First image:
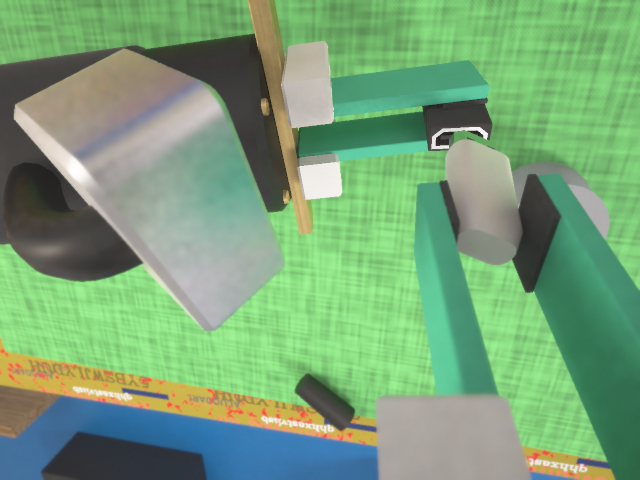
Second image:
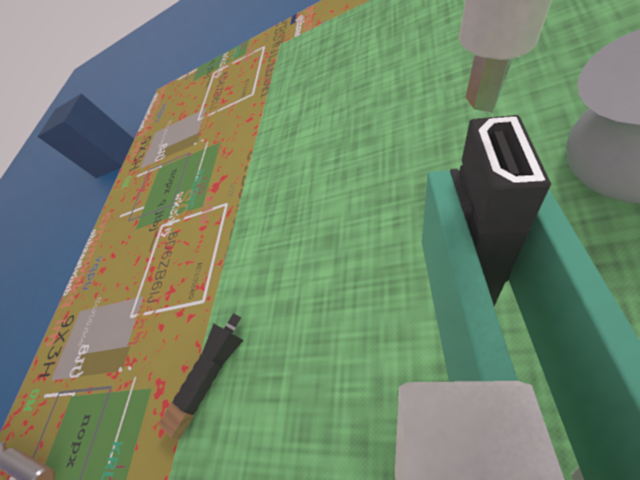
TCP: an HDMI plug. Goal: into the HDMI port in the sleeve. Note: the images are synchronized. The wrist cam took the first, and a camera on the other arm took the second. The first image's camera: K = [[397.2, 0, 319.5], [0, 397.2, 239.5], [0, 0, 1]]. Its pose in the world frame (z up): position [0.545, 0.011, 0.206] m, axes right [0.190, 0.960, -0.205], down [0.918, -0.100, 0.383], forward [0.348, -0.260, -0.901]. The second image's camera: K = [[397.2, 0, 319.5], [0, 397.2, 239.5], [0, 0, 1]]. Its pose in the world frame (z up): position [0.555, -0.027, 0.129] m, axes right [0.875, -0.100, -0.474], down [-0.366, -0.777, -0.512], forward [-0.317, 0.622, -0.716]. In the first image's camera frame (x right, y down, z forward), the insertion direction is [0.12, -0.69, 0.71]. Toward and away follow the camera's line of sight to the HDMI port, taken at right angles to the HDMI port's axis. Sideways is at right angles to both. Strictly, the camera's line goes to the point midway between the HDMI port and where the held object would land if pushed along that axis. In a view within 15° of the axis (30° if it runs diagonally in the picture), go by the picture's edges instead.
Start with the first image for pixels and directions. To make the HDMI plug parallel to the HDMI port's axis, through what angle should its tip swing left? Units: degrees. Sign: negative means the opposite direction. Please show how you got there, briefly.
Tip at [475, 142]
30 mm back along its center line: [481, 209]
If it were straight, that would be at [496, 210]
The difference has a component of 14.1 px left
At about 4.71 px/mm, that's 14.1 / 4.71 = 3.0 mm
Its rear end leans asin(3.0 / 30) = 6° that way, so its tip points right
So: 6
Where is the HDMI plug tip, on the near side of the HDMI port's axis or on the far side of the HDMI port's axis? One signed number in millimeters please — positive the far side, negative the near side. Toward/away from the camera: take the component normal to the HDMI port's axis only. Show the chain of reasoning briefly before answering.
The first image: tip at [475, 142], HDMI port at [459, 138]
The second image: tip at [488, 81], HDMI port at [507, 147]
Let g be the gap along the axis, d the offset away from the first image's camera, and s the offset to the right in the first image
s ≈ 3.9 mm
In the first image it looks 2.6 mm out along the axis: 0.52 g + 0.85 d - 0.02 s = 2.6
In the second image it looks 9.1 mm out along the axis: 0.79 g + 0.43 d + 0.45 s = 9.1
Solving: g = 11.4 mm, d = -3.8 mm
So: -3.8
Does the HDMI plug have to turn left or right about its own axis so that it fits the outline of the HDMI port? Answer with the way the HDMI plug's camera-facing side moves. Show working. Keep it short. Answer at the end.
Across its tip, its midline runs from [453, 133] to [497, 152]
Matched to the HDMI port, that would run from [449, 142] to [502, 142]
So it's rolled about 25° right
So: left
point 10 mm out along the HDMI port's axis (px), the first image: [463, 155]
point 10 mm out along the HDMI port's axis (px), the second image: [523, 95]
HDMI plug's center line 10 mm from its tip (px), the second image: [505, 16]
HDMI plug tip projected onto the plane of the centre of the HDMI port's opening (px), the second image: [474, 141]
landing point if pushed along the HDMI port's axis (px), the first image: [469, 123]
